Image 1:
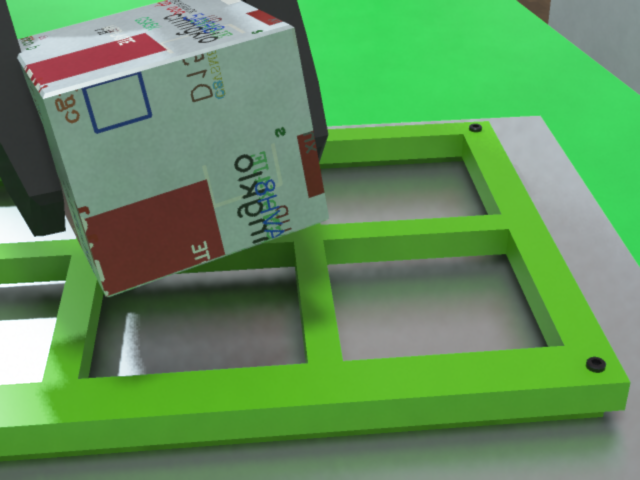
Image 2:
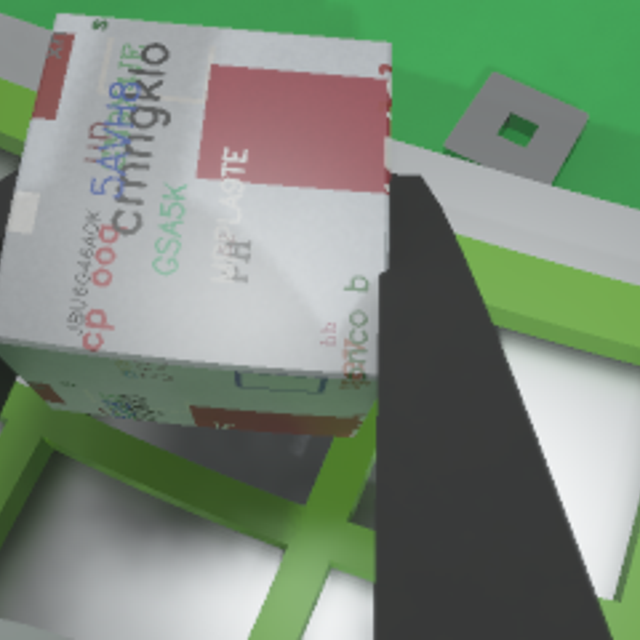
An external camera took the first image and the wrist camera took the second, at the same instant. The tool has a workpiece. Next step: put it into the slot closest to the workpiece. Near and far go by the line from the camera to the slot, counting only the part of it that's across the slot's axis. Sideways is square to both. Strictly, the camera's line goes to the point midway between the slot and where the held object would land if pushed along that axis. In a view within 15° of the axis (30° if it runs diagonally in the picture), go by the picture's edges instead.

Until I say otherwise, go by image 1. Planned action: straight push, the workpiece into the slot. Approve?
No. Tilt the workpiece's back end 7.8° right and 6.0° closer to the camera, pivoting on its leading end. Twist it 19.2° clockwise, as seen from its back end. Then guide it straight in.

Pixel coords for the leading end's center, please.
(188, 217)

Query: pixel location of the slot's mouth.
(196, 303)

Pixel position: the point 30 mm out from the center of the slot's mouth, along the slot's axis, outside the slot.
(184, 189)

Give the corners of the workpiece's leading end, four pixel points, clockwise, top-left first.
(66, 213), (250, 154), (325, 220), (109, 296)

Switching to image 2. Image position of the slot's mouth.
(232, 342)

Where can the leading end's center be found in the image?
(214, 286)

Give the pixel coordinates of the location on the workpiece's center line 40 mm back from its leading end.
(201, 184)

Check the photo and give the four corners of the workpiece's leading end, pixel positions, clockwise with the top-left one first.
(98, 149), (358, 173), (350, 434), (56, 406)

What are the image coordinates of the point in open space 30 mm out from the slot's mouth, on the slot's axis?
(210, 266)

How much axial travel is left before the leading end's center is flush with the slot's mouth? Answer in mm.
23.0 mm

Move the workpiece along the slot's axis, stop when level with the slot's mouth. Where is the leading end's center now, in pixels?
(231, 342)

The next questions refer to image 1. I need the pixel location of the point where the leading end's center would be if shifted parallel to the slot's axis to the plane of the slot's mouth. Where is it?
(197, 303)

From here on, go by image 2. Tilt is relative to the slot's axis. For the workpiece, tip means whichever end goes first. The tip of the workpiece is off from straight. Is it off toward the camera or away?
away
